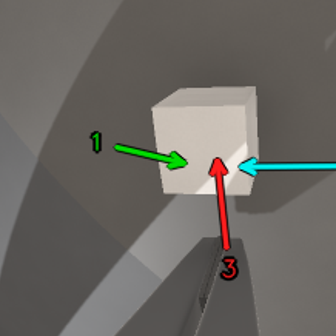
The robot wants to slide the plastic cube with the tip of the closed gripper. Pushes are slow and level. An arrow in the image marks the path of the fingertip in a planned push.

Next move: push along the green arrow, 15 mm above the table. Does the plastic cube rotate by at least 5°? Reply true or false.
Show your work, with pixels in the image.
The push goes from (116, 147) to (183, 163).
In the image, it goes mostly right.
The center of mass is at (211, 137).
The push's line passes below the center of mass.
Pushing right, below the center of mass, turns it counterclockwise.
Answer: true
